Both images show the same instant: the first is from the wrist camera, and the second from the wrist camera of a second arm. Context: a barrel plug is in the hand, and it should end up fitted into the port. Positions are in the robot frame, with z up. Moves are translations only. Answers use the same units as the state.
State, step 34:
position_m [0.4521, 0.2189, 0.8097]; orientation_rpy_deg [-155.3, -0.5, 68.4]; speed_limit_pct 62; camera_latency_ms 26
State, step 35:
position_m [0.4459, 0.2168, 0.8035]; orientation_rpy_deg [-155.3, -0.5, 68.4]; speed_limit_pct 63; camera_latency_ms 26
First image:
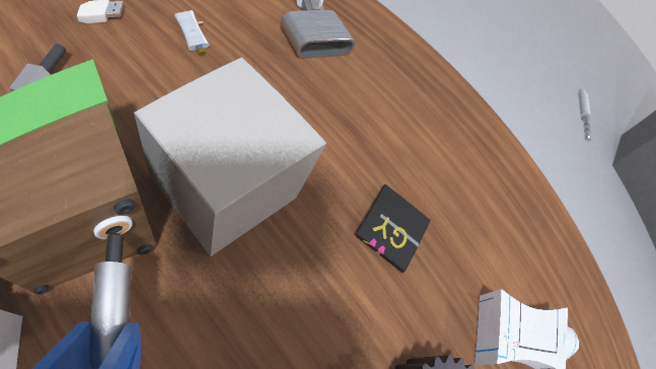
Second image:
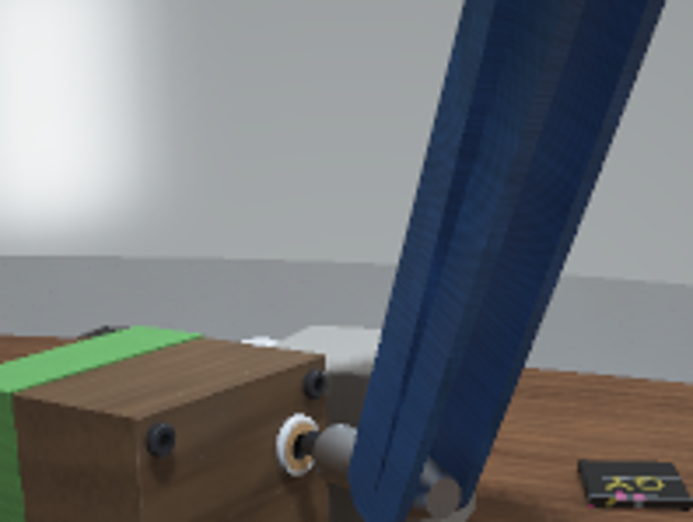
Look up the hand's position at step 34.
[0.4521, 0.2189, 0.8097]
